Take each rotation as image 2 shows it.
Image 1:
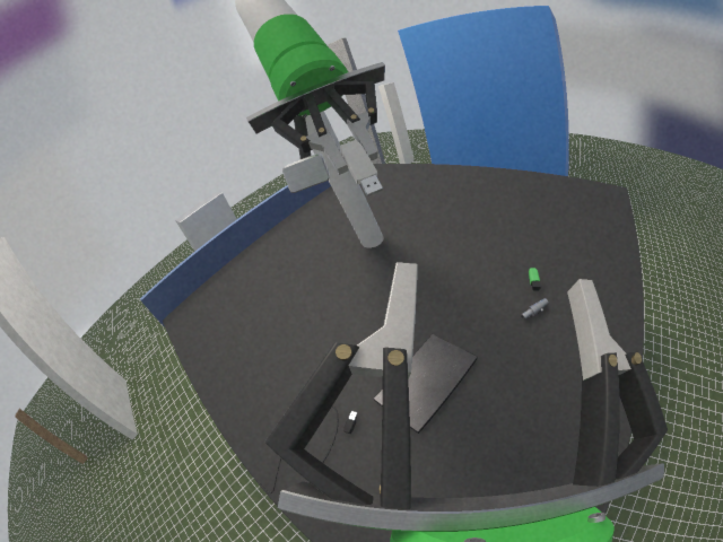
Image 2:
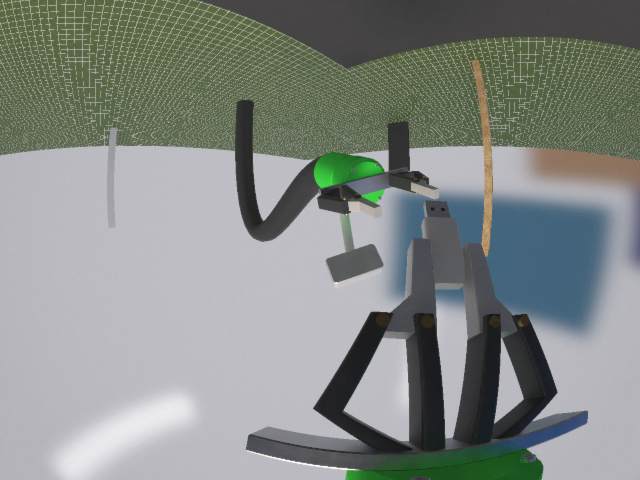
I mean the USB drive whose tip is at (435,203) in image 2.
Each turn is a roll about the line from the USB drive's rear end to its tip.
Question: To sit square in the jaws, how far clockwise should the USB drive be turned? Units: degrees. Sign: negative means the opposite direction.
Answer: 5.1
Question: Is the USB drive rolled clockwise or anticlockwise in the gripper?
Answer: anticlockwise
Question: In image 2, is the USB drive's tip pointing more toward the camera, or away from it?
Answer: away
